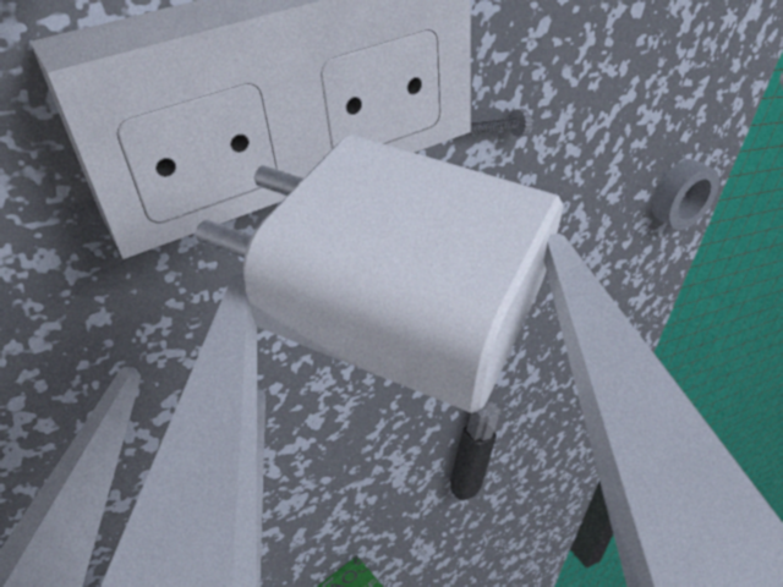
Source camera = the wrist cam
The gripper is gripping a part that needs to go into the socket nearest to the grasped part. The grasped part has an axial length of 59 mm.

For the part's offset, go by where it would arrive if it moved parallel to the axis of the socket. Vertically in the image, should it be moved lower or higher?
Lower

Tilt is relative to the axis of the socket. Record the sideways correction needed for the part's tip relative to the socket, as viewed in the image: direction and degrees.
Right, 34°

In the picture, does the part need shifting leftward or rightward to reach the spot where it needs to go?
It needs shifting rightward.

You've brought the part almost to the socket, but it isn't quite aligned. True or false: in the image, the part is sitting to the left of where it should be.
True
